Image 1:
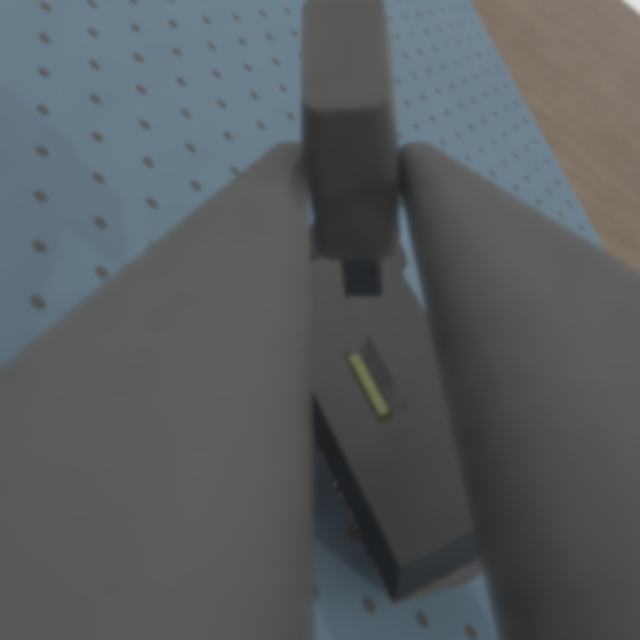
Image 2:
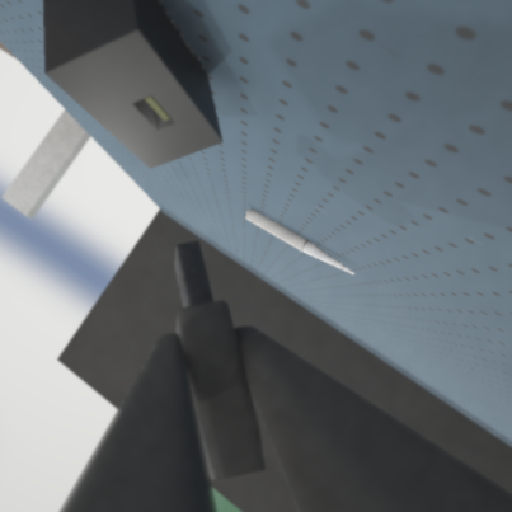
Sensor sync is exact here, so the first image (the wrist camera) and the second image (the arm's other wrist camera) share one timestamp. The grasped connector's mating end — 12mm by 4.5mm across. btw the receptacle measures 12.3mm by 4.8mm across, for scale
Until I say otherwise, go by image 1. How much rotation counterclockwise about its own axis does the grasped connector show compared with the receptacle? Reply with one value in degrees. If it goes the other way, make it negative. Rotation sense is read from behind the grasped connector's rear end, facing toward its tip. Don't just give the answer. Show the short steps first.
Across its tip, its midline runs from (343, 253) to (380, 251)
Matched to the receptacle, that would run from (345, 260) to (378, 244)
So it's rolled about 25° clockwise
Final answer: -25
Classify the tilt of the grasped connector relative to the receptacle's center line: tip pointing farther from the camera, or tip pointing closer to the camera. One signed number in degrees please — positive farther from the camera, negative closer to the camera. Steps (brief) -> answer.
Tip at (362, 252)
30 mm back along its center line: (348, 100)
If it were straight, that would be at (368, 105)
The difference has a component of 3.9 px farther from the camera
At about 8.31 px/mm, that's 3.9 / 8.31 = 0.5 mm
Its rear end leans asin(0.5 / 30) = 1° that way, so its tip points closer to the camera
Final answer: -1
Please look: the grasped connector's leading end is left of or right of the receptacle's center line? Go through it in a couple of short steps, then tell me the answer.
Tip at (362, 252), receptacle at (374, 378)
Gap along the axis ≈ 31.9 mm
Pushed straight in, it lands at (358, 357)
Its miss has a component of 17.3 px left
Scale that way ≈ 6.96 px/mm
Offset = 17.3 / 6.96 = 2.5 mm
Final answer: left
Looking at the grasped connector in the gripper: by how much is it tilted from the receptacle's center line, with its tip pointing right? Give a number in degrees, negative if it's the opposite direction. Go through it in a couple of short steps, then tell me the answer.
Tip at (362, 252)
30 mm back along its center line: (348, 100)
If it were straight, that would be at (368, 105)
The difference has a component of 19.6 px left
At about 10.26 px/mm, that's 19.6 / 10.26 = 1.9 mm
Its rear end leans asin(1.9 / 30) = 4° that way, so its tip points right
Final answer: 4
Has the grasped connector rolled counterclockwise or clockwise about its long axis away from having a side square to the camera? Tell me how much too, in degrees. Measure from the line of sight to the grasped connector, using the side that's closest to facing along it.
clockwise, 3 degrees
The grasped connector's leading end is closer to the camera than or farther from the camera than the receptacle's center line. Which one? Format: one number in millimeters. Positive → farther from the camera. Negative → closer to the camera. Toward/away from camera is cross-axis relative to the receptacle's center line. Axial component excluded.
3.0
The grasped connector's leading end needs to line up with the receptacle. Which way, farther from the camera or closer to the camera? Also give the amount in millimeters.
closer, 3.0 mm
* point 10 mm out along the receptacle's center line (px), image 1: (376, 350)
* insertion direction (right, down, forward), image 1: [0.03, 0.57, 0.82]
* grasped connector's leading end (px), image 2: (186, 253)
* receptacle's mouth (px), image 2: (154, 113)
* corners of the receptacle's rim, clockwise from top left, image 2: (131, 103), (151, 95), (175, 123), (157, 130)
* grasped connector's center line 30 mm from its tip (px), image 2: (224, 420)
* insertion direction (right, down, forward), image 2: [-0.12, -0.85, 0.50]
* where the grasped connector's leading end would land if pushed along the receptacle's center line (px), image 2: (164, 120)
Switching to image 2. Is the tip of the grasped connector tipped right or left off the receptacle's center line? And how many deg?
left, 3 degrees
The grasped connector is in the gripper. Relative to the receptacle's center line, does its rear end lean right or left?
right
